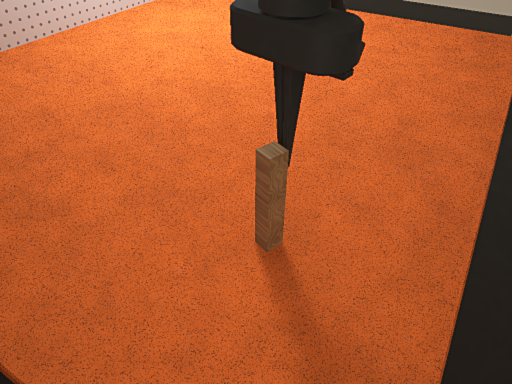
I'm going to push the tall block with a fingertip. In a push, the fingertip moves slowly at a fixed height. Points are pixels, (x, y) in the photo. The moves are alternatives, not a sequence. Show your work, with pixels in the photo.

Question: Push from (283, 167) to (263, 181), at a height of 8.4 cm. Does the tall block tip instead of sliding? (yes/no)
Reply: Center of mass: (270, 200)
The push is 8.4 cm up, and the edge of the base is 1.5 cm past the center of mass.
Tipping takes table friction over about 0.2, and most tables have more.
Answer: yes

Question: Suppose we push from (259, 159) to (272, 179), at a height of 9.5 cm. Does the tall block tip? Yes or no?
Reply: Center of mass: (270, 200)
The push is 9.5 cm up, and the edge of the base is 1.2 cm past the center of mass.
Tipping takes table friction over about 0.1, and most tables have more.
Answer: Yes
